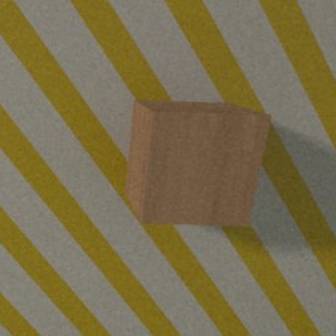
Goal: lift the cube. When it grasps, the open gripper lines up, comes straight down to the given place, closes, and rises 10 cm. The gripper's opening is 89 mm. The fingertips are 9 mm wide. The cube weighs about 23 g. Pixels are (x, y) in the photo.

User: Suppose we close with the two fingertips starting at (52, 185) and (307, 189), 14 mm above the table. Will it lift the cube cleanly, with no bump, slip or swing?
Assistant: Yes.
